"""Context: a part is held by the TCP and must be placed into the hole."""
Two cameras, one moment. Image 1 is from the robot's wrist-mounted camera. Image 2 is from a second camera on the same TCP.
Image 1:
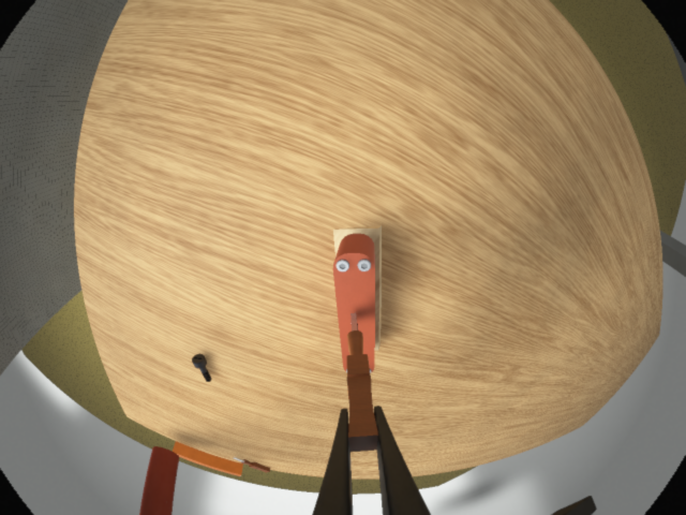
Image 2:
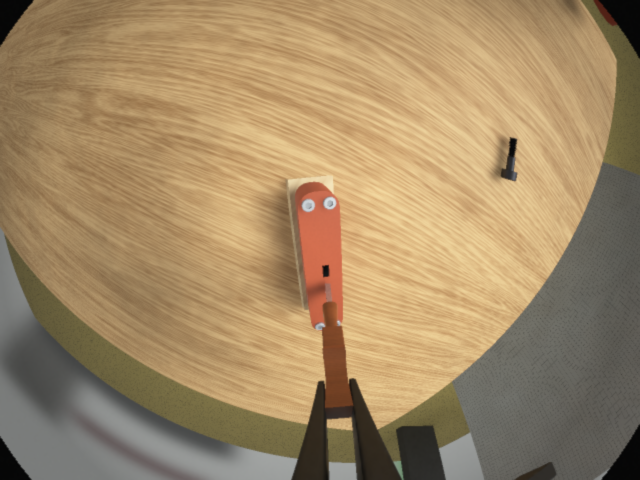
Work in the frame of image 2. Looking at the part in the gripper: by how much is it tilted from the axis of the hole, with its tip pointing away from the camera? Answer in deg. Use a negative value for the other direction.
-1

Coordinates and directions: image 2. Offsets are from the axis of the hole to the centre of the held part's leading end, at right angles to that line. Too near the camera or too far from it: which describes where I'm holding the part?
Too far from it.

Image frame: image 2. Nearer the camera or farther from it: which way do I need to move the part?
Nearer the camera.

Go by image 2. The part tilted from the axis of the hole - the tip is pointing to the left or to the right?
Right

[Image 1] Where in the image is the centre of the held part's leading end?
(353, 317)

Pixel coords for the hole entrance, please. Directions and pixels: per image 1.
(354, 328)

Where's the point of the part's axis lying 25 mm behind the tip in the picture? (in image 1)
(356, 354)

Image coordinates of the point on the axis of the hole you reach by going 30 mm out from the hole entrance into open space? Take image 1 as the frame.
(349, 374)

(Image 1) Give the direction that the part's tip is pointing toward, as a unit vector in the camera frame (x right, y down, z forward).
[0.00, -0.39, 0.92]

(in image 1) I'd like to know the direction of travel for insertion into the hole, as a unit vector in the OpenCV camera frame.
[0.12, -0.44, 0.89]

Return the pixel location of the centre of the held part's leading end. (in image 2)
(327, 288)

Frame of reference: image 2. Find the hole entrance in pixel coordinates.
(325, 271)

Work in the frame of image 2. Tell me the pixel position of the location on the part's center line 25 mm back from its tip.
(331, 324)

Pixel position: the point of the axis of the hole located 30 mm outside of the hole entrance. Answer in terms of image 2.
(339, 310)

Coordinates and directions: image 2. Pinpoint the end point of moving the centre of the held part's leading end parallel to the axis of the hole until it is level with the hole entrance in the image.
(327, 285)

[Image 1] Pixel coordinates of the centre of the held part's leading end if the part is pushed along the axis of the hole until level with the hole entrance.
(353, 315)
